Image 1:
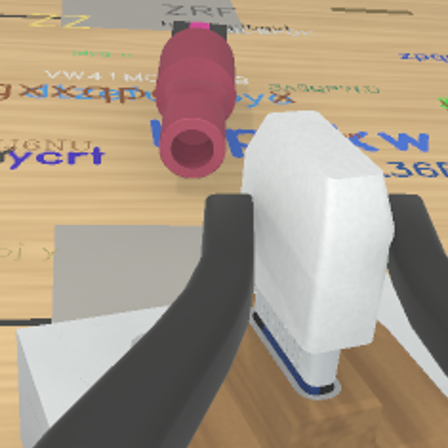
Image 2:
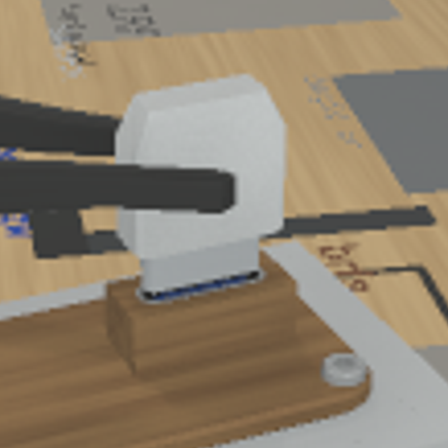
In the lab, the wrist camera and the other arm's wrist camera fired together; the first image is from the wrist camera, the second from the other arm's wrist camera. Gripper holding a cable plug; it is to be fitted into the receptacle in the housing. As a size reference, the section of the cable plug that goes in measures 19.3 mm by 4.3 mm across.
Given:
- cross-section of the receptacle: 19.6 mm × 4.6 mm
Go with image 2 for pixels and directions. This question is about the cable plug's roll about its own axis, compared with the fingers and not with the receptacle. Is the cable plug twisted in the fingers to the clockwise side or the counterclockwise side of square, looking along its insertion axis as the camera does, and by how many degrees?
the counterclockwise side, 22 degrees
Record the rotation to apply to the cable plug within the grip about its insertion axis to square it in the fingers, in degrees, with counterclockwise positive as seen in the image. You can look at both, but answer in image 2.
-22°
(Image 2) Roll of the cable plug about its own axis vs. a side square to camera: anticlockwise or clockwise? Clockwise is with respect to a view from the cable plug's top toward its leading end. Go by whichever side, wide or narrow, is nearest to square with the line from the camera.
anticlockwise
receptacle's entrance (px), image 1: (291, 349)
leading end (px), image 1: (292, 342)
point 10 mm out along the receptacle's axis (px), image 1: (300, 288)
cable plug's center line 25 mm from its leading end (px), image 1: (316, 177)
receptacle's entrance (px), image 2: (200, 283)
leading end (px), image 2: (200, 276)
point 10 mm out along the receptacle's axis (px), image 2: (200, 225)
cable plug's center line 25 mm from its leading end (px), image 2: (200, 123)
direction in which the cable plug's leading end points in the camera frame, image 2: [0.03, 0.78, 0.62]
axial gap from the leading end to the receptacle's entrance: 1.2 mm
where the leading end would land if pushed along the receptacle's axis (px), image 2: (200, 283)
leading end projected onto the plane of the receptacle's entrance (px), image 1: (291, 349)
